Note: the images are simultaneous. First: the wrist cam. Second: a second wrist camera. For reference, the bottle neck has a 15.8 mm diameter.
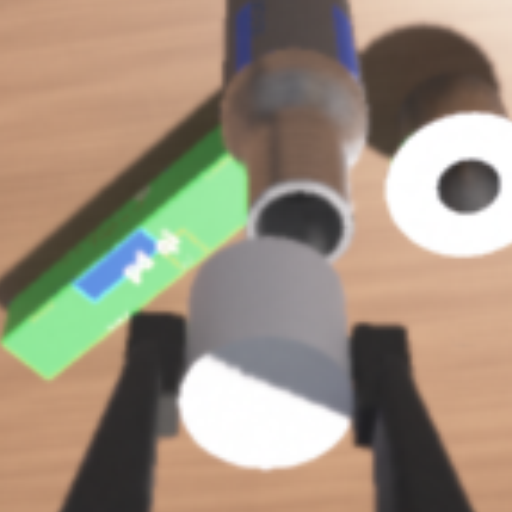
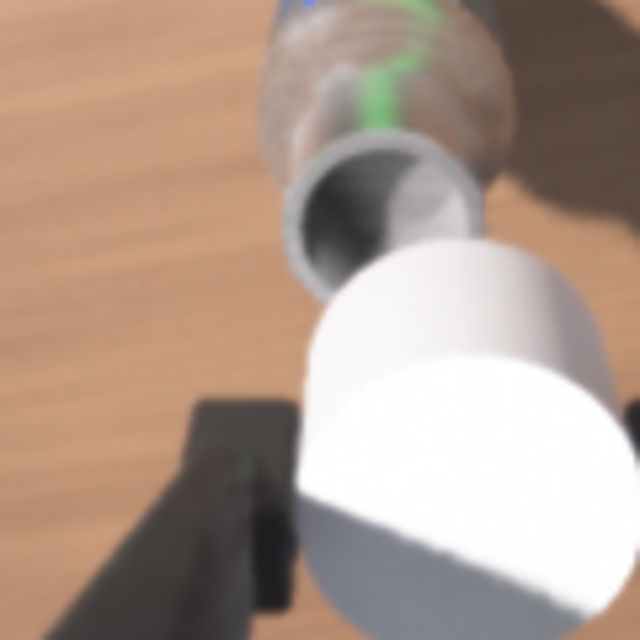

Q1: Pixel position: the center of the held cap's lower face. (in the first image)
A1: (266, 300)
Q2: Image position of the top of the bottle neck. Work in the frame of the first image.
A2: (299, 228)
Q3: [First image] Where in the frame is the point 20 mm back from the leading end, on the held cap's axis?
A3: (267, 402)
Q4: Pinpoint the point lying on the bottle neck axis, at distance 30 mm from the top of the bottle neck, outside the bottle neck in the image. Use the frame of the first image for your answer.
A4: (305, 361)
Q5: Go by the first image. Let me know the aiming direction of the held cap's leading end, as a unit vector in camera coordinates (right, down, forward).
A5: [0.07, -0.58, 0.81]
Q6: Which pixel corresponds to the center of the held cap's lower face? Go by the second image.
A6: (458, 377)
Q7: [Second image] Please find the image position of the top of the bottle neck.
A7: (384, 229)
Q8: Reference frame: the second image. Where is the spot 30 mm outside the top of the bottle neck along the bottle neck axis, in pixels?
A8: (383, 388)
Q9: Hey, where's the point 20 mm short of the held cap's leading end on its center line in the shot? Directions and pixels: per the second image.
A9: (469, 515)
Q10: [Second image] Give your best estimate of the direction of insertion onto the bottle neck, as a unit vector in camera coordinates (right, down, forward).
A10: [0.00, -0.26, 0.97]
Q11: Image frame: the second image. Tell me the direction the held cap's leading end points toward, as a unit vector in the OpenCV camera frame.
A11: [0.00, -0.26, 0.97]
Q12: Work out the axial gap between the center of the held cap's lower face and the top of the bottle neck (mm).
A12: 22 mm
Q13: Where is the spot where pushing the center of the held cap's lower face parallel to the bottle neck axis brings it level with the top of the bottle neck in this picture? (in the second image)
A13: (449, 265)
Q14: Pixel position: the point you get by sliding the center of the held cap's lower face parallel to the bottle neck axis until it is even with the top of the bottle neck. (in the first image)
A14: (266, 209)
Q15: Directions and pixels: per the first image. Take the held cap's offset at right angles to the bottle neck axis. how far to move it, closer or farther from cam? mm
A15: farther, 3 mm
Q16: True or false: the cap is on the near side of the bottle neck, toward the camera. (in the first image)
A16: True
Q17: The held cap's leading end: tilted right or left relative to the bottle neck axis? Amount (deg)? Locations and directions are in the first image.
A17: 0 degrees
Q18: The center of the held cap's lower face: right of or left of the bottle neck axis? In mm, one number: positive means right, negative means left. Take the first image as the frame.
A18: -5
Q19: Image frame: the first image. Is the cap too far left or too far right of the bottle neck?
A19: left
